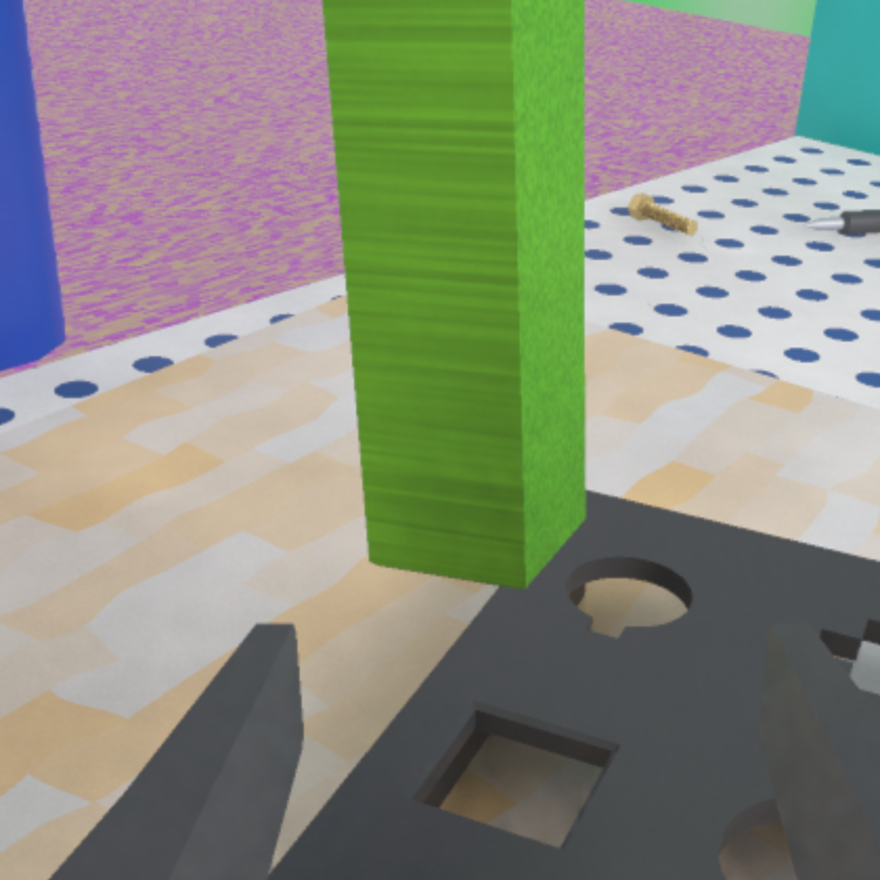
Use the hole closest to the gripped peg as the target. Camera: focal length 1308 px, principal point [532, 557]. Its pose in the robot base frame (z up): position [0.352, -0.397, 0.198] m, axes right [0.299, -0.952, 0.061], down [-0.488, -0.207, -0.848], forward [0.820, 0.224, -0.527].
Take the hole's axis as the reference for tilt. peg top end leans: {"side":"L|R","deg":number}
{"side":"L","deg":5}
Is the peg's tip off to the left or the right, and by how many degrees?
The right, 5°
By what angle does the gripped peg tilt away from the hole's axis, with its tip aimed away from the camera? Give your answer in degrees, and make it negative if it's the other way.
-6
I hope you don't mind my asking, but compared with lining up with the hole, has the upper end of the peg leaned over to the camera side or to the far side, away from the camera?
Far side
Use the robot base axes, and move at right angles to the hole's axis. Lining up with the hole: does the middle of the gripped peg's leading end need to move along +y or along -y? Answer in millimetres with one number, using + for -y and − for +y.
8.6
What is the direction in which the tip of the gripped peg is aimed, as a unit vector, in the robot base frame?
[-0.07, -0.11, -0.99]
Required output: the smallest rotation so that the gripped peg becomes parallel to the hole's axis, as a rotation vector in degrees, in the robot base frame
[6, -4, 0]
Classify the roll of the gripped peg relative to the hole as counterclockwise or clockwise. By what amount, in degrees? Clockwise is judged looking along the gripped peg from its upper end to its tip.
0°
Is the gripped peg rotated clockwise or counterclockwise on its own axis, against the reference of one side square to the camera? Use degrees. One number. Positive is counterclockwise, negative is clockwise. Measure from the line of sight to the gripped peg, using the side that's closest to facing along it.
-25
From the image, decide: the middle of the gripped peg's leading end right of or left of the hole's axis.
left
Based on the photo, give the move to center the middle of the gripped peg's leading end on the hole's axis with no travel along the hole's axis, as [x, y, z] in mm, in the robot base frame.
[-3.7, -8.6, 0.0]
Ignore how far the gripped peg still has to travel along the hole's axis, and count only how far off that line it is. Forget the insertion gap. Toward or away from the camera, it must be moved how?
Toward the camera
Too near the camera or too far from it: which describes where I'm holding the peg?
Too far from it.
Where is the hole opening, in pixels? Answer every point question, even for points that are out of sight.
[515, 769]
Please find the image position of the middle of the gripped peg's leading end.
[480, 545]
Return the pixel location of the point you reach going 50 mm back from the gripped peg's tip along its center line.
[466, 191]
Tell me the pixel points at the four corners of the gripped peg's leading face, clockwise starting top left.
[378, 566], [444, 506], [577, 526], [522, 589]
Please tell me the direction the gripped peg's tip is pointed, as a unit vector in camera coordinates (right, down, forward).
[0.02, 0.90, 0.44]
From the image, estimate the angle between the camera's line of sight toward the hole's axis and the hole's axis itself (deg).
49°
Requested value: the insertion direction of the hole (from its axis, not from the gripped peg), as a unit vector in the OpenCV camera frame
[-0.06, 0.85, 0.53]
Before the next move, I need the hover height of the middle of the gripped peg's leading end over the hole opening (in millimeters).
36.6 mm
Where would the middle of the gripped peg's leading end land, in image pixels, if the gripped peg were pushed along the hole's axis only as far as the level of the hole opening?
[471, 742]
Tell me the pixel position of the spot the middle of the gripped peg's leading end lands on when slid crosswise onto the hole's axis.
[529, 570]
